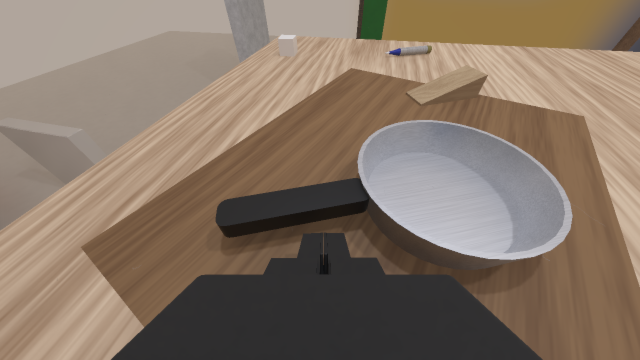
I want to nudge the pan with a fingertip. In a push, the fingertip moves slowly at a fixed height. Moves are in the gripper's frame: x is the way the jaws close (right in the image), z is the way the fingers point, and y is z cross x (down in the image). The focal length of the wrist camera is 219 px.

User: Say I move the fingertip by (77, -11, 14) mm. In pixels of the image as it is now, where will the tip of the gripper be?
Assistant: (435, 224)

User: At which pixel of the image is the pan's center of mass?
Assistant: (430, 191)

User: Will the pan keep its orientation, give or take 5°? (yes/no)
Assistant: no
